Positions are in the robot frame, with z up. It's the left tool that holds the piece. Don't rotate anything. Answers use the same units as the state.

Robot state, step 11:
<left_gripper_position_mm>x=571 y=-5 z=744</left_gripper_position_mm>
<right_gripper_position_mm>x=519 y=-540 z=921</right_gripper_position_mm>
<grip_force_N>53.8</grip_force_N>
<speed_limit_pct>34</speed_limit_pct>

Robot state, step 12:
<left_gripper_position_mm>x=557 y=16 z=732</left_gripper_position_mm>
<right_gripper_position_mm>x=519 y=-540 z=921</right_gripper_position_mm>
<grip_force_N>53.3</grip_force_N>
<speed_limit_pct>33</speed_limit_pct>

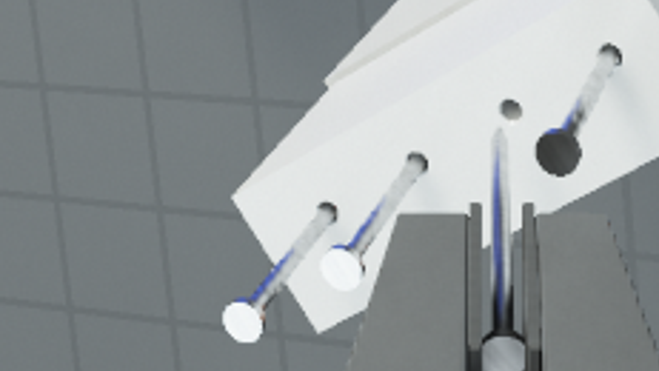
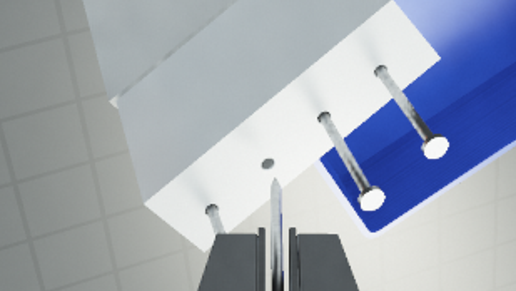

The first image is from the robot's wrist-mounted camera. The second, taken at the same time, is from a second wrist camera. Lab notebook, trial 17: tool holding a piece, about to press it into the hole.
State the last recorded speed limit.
33%

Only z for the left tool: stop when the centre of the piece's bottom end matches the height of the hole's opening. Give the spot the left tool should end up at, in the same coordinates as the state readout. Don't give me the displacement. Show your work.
Now at x=557 y=16 z=732
Move by x=0 y=0 z=-4
x: 557 + 0 = 557
y: 16 + 0 = 16
z: 732 - 4 = 728
=> x=557 y=16 z=728
